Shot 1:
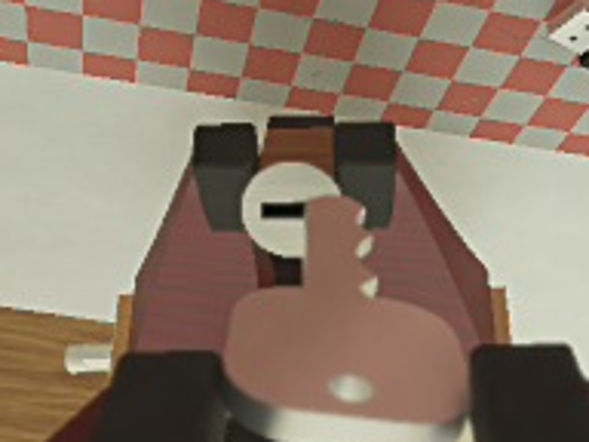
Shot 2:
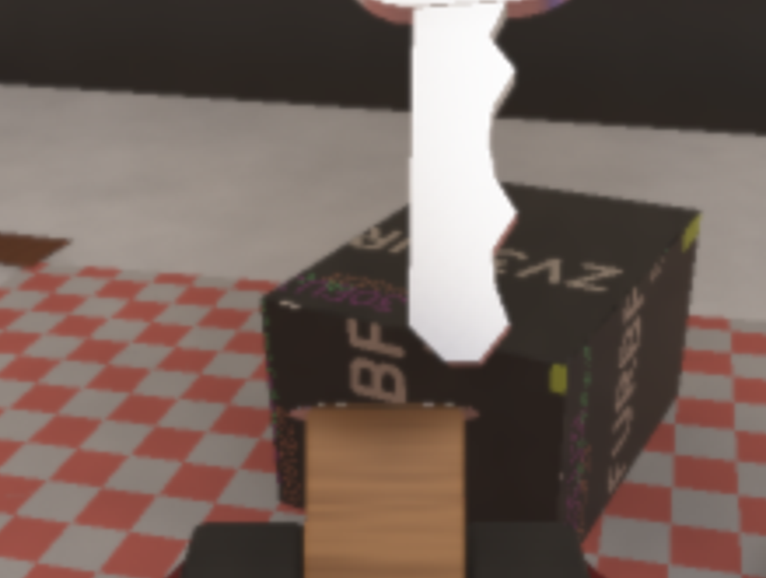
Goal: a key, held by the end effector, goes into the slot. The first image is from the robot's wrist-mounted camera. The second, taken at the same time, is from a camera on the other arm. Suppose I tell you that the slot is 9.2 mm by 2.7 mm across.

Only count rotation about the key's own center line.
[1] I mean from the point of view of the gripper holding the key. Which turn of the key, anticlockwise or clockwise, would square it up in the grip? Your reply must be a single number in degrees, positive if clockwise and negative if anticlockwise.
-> -10
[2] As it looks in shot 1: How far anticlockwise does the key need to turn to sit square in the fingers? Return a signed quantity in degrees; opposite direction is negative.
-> 10
